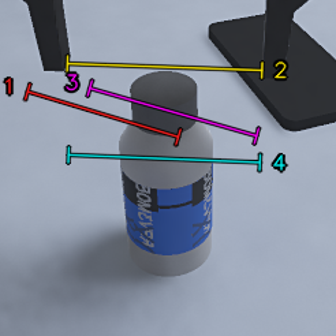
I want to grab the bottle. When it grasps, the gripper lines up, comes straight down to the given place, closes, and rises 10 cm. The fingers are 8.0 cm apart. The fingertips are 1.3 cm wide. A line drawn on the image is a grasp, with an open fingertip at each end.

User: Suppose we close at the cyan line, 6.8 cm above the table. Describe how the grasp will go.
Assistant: It slips out of the fingers as they lift.
